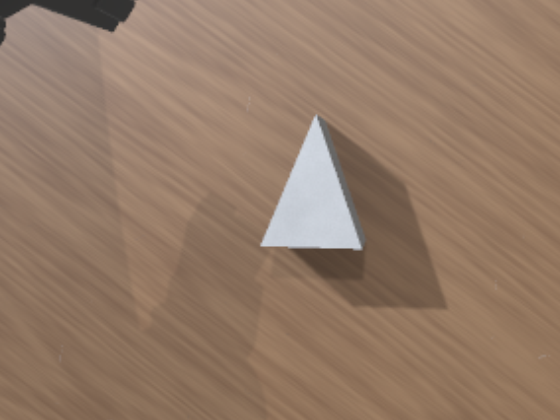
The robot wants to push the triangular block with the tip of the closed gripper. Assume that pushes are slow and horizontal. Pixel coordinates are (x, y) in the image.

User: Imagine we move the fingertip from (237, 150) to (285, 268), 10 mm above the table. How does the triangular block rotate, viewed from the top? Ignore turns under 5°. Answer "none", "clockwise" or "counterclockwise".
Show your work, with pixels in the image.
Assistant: In the image, it goes mostly down.
The center of mass is at (317, 200).
The push's line passes left of the center of mass.
Pushing down, left of the center of mass, turns it counterclockwise.
Answer: counterclockwise
